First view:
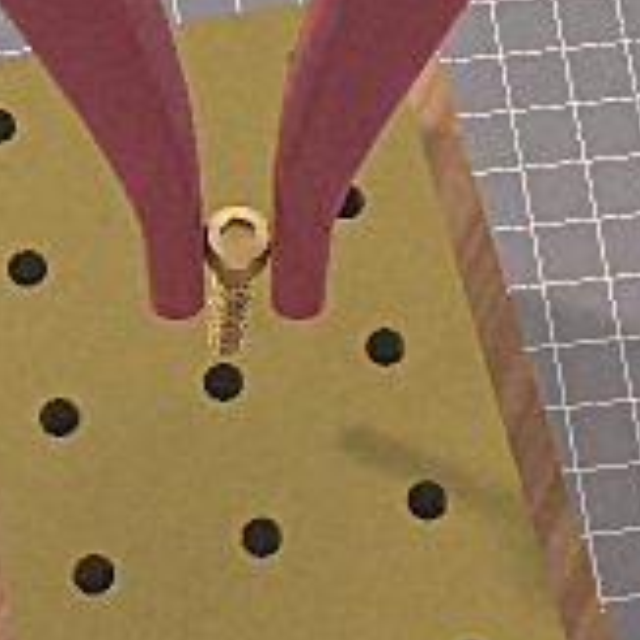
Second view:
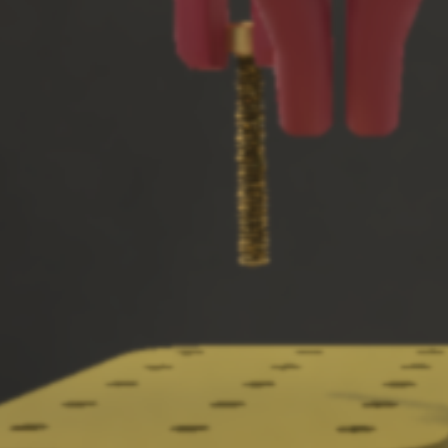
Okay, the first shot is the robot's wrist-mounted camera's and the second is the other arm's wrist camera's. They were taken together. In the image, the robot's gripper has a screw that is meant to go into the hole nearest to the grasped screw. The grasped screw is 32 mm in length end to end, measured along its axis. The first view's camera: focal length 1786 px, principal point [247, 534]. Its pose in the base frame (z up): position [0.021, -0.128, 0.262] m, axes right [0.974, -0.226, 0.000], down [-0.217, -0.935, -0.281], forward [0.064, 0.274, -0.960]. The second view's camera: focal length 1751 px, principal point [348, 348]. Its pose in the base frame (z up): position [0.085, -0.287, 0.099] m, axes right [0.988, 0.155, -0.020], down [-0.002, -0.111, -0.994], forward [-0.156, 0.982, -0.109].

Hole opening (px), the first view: [223, 382]
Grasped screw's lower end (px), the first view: [226, 339]
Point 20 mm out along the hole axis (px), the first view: [221, 313]
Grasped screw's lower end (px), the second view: [254, 262]
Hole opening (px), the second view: [259, 384]
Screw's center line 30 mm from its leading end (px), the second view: [248, 36]
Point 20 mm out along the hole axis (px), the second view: [255, 237]
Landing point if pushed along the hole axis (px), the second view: [257, 385]
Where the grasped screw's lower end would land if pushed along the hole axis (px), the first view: [227, 395]
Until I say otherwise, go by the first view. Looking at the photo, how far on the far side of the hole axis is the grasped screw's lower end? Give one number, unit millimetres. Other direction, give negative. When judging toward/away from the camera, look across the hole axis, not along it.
-1.7
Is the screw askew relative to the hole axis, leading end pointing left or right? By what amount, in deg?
Left, 2 deg
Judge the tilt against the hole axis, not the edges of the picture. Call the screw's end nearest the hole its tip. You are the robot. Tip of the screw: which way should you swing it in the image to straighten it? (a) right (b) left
a
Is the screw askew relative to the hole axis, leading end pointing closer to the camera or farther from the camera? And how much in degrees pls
Farther, 5 deg
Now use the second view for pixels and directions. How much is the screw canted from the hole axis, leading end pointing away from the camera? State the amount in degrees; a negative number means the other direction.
6
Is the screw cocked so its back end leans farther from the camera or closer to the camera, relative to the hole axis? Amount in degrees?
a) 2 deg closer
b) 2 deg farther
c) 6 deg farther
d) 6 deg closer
d
